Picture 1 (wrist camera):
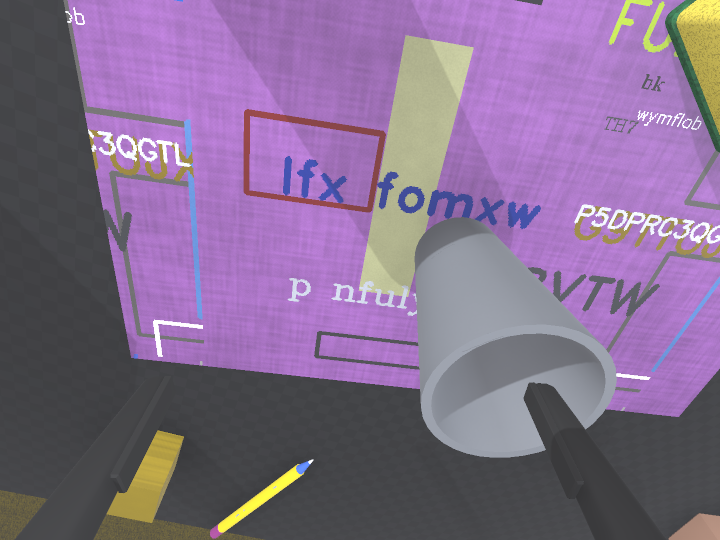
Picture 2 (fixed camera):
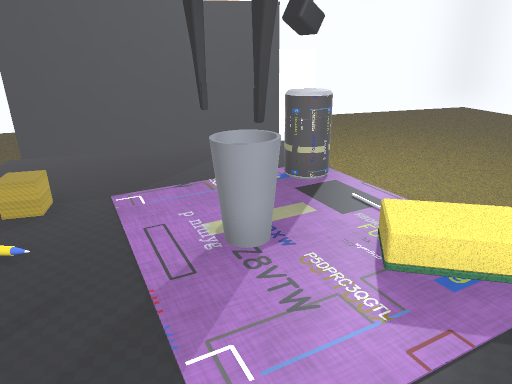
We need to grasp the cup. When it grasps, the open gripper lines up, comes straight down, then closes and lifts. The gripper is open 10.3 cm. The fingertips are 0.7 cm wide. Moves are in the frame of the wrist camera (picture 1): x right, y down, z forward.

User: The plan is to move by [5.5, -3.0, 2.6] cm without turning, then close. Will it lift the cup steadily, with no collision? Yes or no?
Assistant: No
